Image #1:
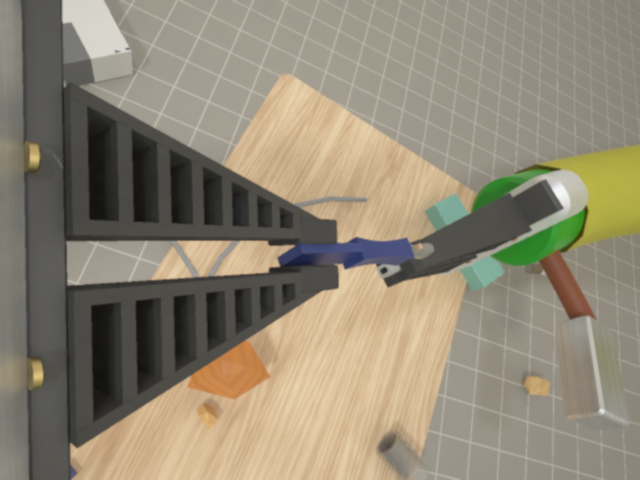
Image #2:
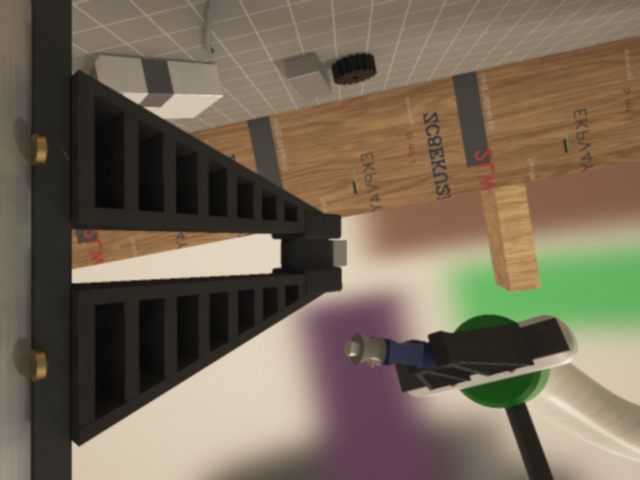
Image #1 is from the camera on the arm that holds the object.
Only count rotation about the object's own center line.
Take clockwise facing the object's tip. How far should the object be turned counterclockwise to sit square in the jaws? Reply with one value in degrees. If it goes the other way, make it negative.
22
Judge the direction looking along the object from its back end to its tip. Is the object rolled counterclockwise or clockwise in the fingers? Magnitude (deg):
counterclockwise, 22°
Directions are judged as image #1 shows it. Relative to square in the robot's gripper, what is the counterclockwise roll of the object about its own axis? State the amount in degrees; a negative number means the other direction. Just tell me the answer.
22
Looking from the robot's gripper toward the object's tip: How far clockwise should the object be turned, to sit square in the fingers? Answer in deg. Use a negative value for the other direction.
22
